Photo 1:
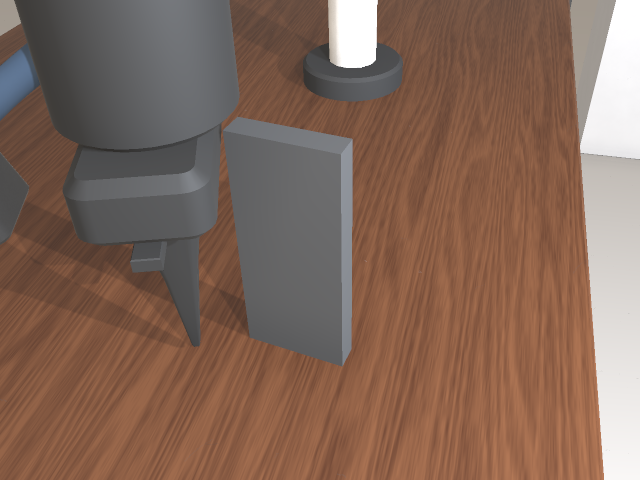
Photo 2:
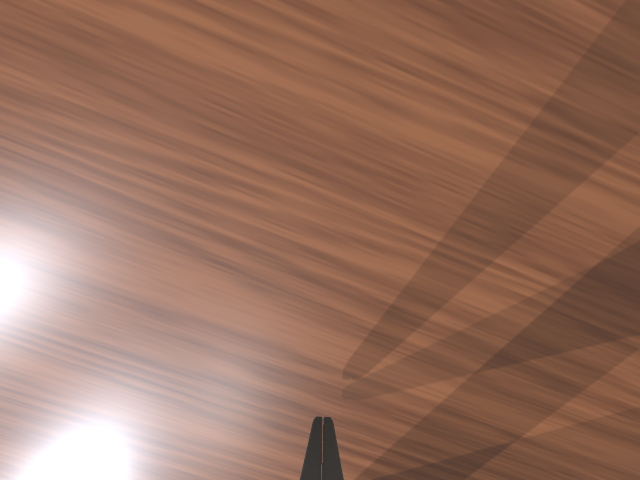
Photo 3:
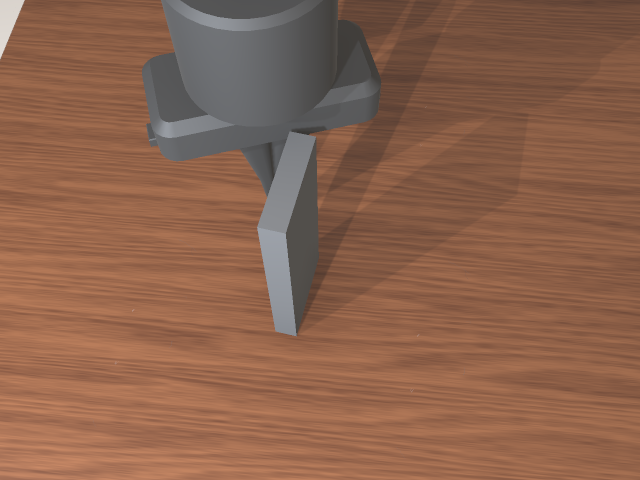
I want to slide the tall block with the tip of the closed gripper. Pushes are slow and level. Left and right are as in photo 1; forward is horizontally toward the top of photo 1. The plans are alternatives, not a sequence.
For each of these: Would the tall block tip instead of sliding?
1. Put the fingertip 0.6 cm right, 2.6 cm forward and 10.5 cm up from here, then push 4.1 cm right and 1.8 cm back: Yes
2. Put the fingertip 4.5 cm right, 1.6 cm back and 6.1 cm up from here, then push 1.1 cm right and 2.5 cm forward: Yes
